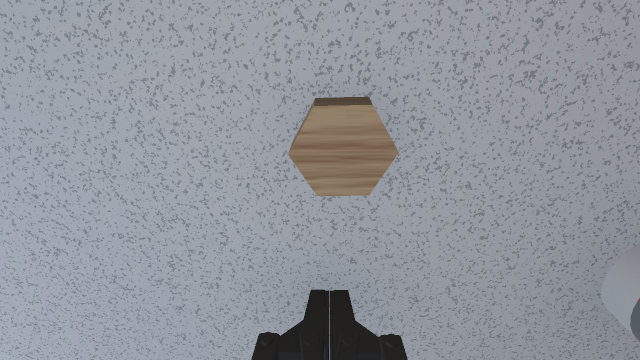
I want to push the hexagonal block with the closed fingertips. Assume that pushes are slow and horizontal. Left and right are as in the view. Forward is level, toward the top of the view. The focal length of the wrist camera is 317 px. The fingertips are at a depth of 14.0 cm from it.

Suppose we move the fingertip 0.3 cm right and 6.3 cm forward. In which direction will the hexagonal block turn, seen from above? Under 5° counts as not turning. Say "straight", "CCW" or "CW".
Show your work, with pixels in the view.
The push goes from [329, 304] to [339, 174].
In the view, it goes mostly up.
The center of mass is at [342, 146].
The push's line passes through the center of mass.
Pushing up, through the center of mass, slides it with almost no turn.
Answer: straight

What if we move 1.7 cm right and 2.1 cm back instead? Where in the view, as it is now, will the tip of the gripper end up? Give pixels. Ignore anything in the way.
[364, 339]

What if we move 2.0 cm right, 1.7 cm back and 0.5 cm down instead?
[371, 323]
